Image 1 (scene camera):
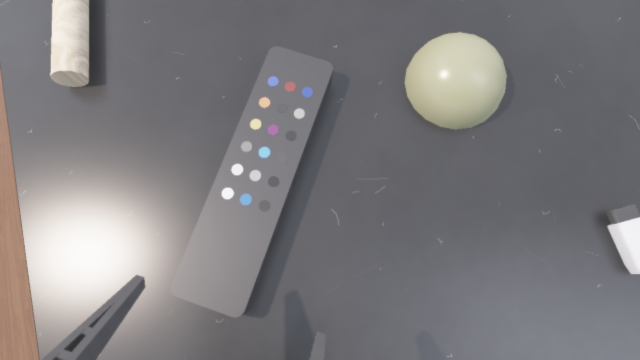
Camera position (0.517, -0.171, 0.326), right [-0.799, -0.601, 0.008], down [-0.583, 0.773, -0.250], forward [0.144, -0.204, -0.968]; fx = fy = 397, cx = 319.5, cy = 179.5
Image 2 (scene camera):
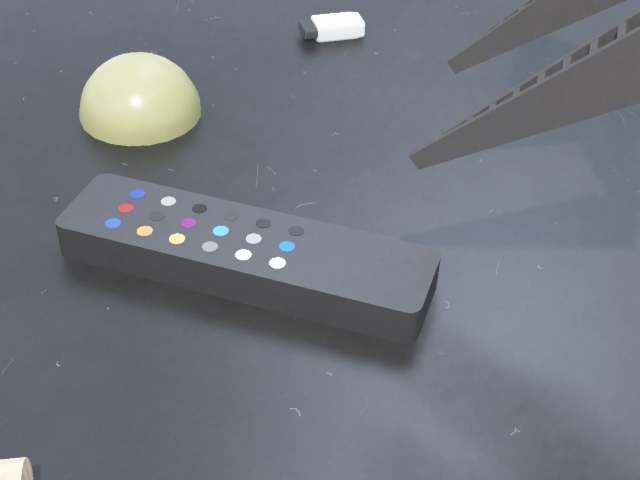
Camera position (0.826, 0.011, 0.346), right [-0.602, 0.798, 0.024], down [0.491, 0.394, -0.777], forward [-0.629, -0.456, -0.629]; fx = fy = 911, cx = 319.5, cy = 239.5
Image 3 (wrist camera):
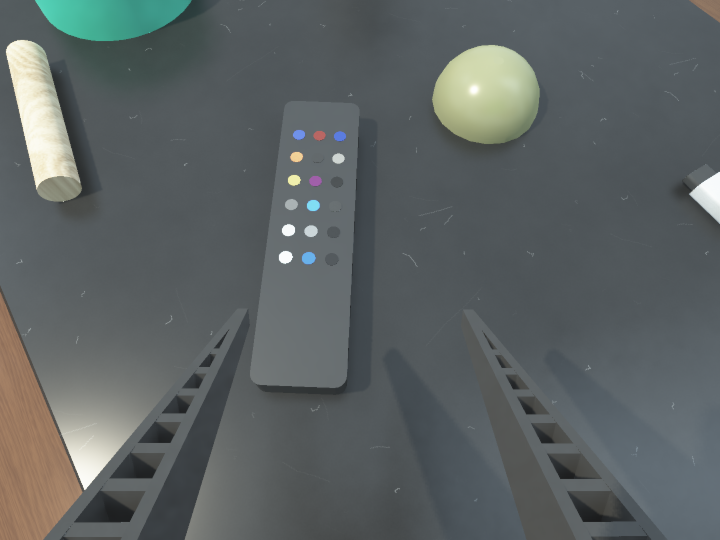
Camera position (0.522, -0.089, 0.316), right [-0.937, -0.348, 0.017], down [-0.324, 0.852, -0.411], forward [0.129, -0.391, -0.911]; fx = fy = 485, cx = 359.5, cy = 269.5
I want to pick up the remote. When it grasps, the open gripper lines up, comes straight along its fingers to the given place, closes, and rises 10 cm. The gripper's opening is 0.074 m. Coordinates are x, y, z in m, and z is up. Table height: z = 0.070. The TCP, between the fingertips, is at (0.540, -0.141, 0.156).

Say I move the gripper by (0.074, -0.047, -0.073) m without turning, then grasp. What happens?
A finger hits the remote on the way in.

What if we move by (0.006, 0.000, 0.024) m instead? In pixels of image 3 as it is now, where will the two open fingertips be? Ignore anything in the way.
(216, 284) and (459, 285)

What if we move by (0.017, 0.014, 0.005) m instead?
(180, 331) and (404, 332)

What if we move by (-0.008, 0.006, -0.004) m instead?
(263, 342) and (476, 343)

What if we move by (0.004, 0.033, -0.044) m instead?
(225, 422) and (408, 422)
